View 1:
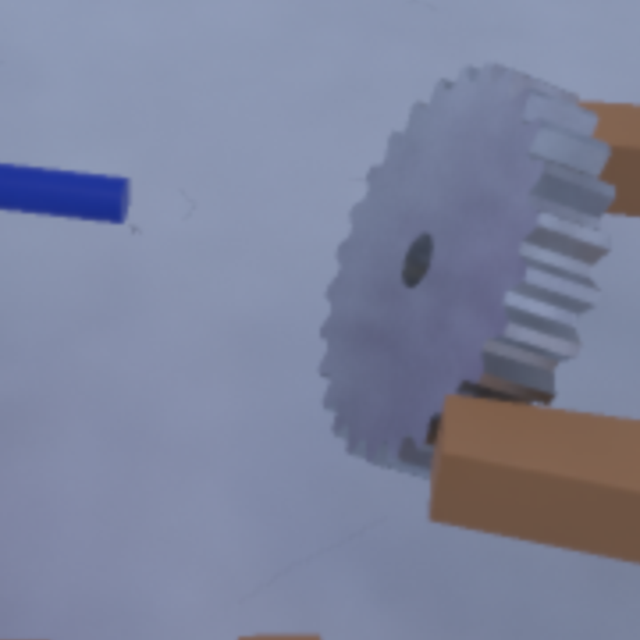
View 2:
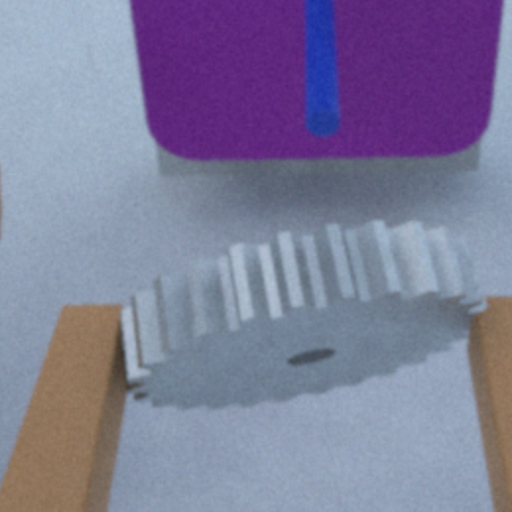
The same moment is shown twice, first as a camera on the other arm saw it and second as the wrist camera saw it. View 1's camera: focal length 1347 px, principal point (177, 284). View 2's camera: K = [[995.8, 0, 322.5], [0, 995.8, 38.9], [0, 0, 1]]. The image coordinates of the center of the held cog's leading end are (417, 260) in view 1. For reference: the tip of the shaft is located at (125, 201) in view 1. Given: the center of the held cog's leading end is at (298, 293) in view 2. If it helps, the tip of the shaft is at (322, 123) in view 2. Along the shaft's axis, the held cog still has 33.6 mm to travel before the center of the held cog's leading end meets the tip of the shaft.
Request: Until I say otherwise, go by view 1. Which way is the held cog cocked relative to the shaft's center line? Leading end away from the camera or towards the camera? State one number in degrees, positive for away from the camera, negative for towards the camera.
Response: -24
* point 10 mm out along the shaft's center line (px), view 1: (211, 211)
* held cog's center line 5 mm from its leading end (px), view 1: (456, 273)
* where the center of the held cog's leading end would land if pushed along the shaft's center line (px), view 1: (118, 224)
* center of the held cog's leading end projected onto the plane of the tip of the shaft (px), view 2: (298, 126)
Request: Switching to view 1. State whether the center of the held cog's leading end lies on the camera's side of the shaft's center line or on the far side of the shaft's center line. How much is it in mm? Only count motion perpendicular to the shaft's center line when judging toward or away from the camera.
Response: camera's side, 2.6 mm
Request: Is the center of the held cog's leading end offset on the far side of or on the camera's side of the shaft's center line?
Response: camera's side
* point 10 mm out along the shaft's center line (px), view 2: (323, 166)
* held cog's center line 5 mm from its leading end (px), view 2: (306, 331)
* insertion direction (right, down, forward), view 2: [-0.02, -0.57, 0.82]
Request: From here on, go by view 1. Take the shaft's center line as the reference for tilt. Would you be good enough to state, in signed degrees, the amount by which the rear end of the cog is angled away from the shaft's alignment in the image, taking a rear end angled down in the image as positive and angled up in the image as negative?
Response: +11°
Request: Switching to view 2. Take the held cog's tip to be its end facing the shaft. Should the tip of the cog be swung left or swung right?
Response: It should be swung right.
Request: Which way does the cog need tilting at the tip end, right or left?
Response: Right
